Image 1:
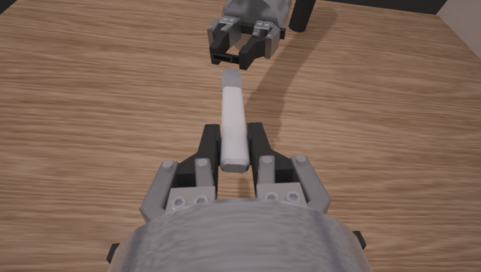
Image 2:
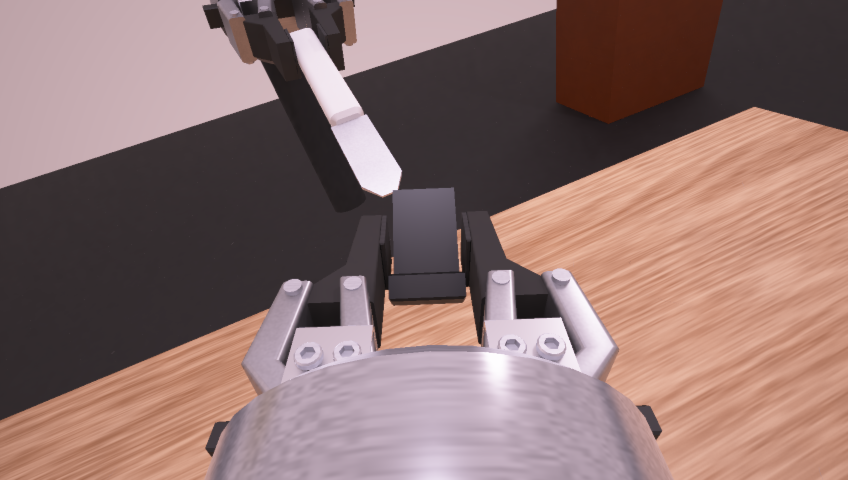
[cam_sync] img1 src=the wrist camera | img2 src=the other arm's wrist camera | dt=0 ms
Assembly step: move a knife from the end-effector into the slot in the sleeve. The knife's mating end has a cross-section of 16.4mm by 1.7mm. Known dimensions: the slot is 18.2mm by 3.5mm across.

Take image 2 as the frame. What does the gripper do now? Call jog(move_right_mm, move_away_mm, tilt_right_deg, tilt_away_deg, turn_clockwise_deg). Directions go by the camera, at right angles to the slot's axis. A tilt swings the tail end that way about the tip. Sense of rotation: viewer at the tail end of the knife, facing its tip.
jog(11.9, -8.2, 22, -20, -1)
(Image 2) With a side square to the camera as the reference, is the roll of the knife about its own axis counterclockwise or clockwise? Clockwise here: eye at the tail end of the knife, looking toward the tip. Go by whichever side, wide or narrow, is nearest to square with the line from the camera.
Counterclockwise
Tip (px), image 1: [231, 68]
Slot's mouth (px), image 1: [222, 58]
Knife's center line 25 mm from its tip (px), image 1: [231, 79]
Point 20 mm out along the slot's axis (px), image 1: [213, 57]
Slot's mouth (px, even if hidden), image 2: [423, 192]
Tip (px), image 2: [390, 193]
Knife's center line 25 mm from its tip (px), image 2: [366, 153]
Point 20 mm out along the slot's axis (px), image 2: [421, 142]
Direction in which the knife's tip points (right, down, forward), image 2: [0.42, 0.72, -0.56]
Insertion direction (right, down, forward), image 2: [0.04, 0.95, -0.32]
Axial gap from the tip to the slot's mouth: 3.7 mm
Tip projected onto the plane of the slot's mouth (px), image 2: [390, 203]
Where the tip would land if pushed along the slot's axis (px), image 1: [232, 68]
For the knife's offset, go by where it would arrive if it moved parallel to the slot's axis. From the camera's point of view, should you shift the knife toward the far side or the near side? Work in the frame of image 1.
The far side
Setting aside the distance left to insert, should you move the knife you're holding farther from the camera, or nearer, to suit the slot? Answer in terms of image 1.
Farther
